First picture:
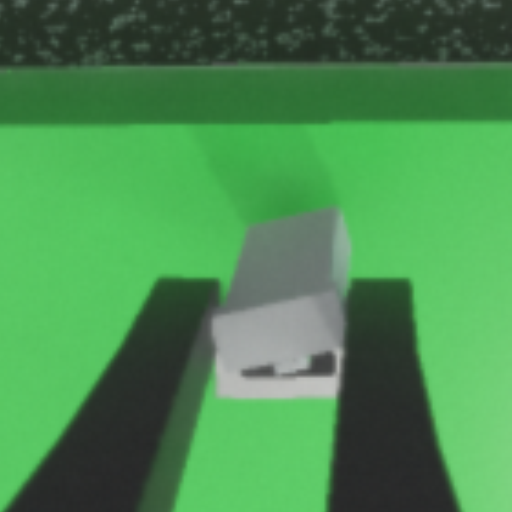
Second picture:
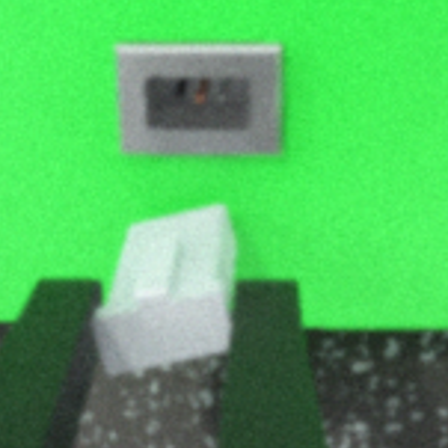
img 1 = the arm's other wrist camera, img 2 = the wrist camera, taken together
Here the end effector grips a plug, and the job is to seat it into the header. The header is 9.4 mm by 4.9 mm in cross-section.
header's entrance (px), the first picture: (286, 355)
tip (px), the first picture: (299, 236)
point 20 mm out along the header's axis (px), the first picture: (274, 461)
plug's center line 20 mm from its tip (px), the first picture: (280, 329)
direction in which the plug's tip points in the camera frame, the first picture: [0.00, -0.30, 0.95]
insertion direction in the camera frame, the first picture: [-0.03, -0.30, 0.95]
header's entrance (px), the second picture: (197, 103)
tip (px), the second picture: (183, 235)
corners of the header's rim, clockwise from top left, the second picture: (144, 76), (250, 76), (251, 130), (145, 129)
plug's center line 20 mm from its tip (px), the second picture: (164, 331)
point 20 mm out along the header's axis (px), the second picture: (172, 178)
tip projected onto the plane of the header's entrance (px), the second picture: (183, 234)
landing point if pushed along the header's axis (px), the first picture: (299, 235)

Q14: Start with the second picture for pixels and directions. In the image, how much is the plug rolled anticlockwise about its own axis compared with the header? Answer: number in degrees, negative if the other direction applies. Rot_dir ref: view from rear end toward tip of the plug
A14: 13.9

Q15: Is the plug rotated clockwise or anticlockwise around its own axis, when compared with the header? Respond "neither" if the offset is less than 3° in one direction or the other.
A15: anticlockwise

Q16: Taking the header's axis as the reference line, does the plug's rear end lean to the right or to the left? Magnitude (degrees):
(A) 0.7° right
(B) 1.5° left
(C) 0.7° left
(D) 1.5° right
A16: D

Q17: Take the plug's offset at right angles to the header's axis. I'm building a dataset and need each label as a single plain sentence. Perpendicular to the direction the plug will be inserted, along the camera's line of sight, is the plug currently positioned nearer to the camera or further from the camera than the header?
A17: It is positioned further from the camera.

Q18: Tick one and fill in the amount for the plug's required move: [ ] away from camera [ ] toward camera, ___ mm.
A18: Toward camera, 12 mm

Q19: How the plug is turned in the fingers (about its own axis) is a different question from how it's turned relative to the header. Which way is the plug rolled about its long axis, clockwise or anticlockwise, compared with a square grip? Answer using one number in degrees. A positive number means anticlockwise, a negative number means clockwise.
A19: 13.9
